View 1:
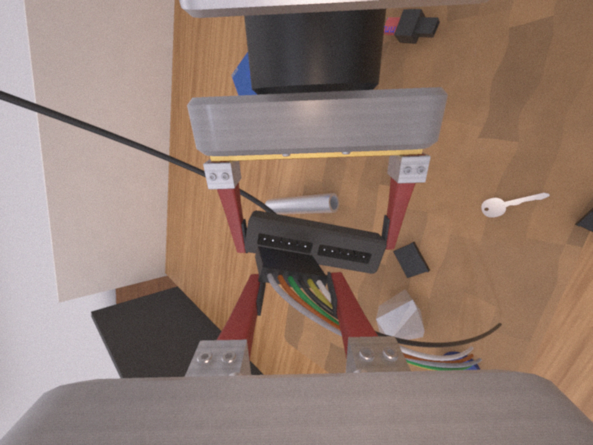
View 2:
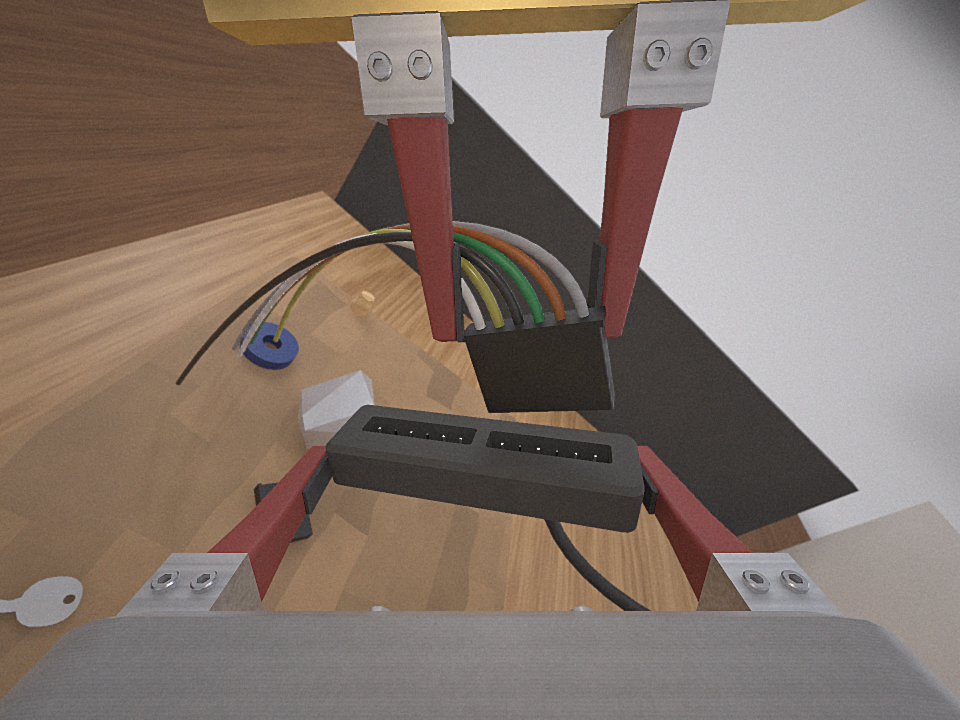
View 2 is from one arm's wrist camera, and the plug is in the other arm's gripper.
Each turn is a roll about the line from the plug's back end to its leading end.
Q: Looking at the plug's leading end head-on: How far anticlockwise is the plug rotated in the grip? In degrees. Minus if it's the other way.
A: 18

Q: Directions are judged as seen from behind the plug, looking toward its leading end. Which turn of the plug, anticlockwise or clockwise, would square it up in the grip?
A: Anticlockwise
